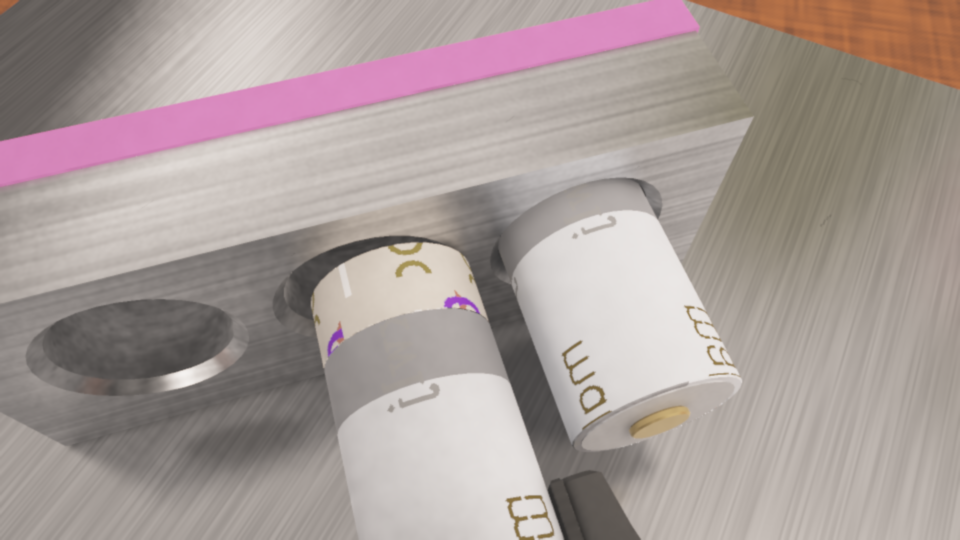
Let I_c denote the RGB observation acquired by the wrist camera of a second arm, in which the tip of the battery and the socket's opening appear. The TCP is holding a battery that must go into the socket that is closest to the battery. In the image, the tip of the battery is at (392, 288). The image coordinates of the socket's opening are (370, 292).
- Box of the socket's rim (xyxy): [286, 243, 449, 333]
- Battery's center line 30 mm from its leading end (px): (441, 467)
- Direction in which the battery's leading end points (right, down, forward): [-0.29, -0.83, 0.48]
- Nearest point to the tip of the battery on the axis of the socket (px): (370, 292)
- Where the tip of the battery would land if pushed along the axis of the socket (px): (391, 287)
